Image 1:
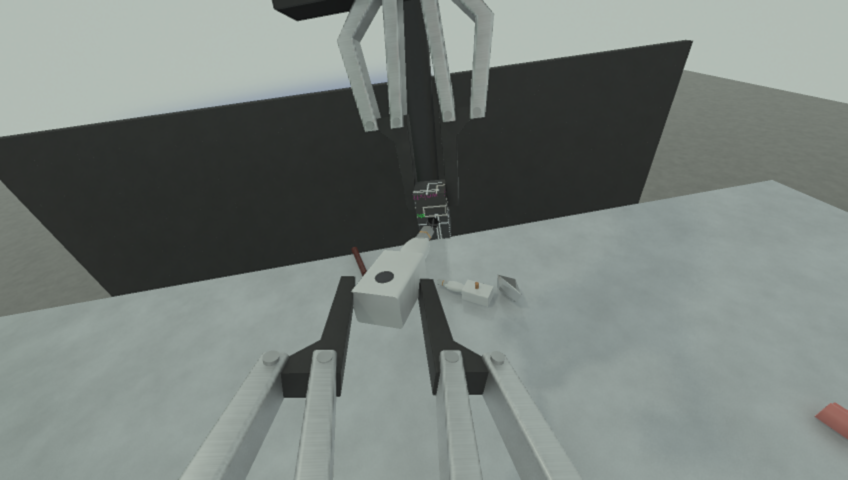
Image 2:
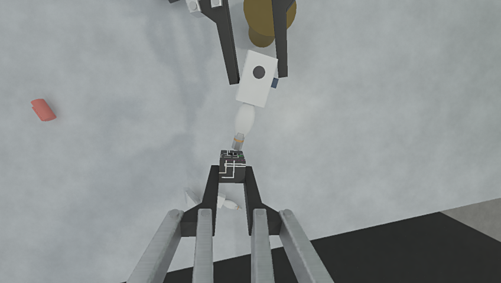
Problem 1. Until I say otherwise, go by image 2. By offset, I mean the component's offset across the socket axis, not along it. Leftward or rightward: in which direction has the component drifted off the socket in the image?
Rightward
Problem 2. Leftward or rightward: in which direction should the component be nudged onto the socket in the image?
Leftward
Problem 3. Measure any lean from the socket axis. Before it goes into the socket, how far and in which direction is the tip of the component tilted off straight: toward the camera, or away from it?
7° away from the camera
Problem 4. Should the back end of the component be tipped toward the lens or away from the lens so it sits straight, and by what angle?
Away from the lens, 7°
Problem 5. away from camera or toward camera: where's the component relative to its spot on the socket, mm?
away from camera, 3 mm
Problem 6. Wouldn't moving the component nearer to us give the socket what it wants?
Yes
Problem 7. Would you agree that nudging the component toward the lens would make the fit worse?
No
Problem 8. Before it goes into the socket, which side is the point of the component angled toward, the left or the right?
It's angled toward the left.
